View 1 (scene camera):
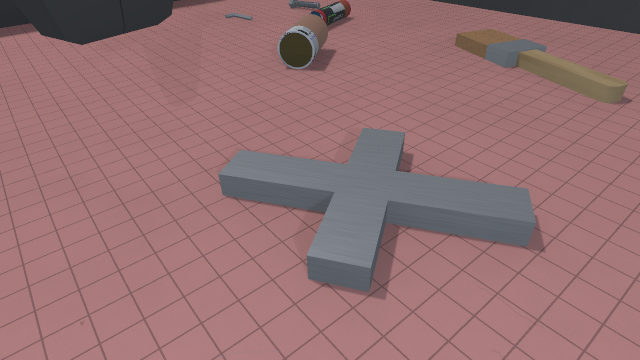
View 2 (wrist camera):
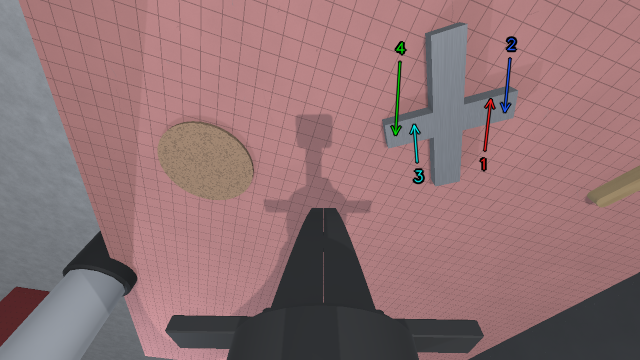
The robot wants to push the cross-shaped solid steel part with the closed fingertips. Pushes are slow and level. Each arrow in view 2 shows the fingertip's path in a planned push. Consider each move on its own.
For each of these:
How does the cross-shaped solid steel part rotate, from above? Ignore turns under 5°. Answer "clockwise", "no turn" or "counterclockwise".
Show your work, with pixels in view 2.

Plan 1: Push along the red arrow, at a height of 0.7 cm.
Center of mass: (445, 118)
Path: (484, 150) to (490, 99)
Looking along the push, its line passes 3.5 cm right of the center of mass.
Pushing on the right turns it counterclockwise.
Answer: counterclockwise

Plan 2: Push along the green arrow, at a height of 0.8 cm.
Center of mass: (445, 118)
Path: (399, 62) to (395, 134)
Looking along the push, its line passes 4.2 cm right of the center of mass.
Pushing on the right turns it counterclockwise.
Answer: counterclockwise
